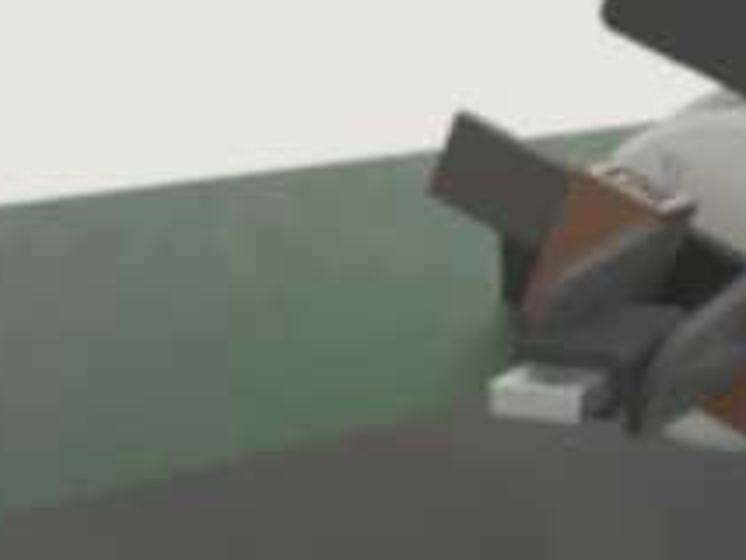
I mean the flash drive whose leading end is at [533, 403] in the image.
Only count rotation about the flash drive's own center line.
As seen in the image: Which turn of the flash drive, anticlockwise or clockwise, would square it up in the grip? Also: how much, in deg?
23.1° clockwise
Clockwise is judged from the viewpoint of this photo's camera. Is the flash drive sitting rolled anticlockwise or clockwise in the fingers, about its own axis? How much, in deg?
23.1° anticlockwise
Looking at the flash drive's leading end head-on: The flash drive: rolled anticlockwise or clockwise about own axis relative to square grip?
anticlockwise
